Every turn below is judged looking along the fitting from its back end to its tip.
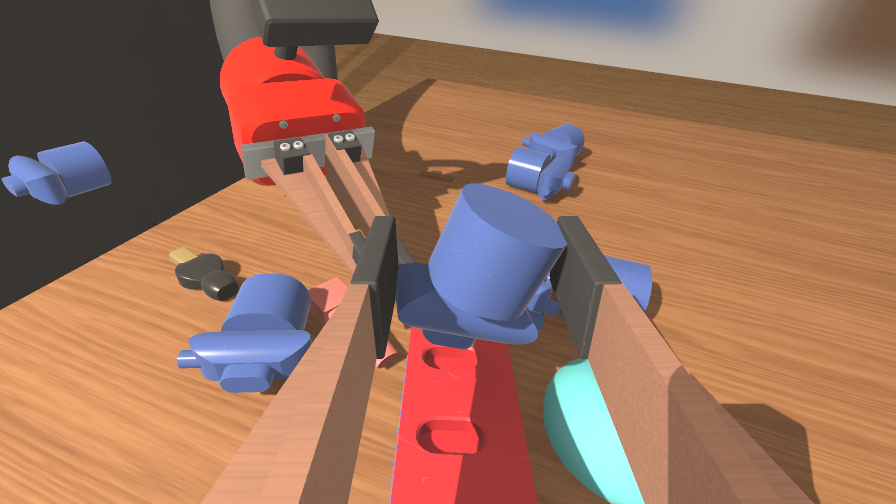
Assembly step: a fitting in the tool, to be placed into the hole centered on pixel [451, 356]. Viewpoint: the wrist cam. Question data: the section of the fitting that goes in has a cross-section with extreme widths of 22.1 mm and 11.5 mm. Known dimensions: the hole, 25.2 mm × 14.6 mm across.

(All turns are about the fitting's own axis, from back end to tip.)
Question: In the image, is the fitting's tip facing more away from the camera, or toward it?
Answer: away
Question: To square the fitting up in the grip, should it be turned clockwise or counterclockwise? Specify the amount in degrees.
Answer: clockwise, 11°
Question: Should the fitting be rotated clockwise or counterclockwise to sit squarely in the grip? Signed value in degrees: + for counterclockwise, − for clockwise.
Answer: -11
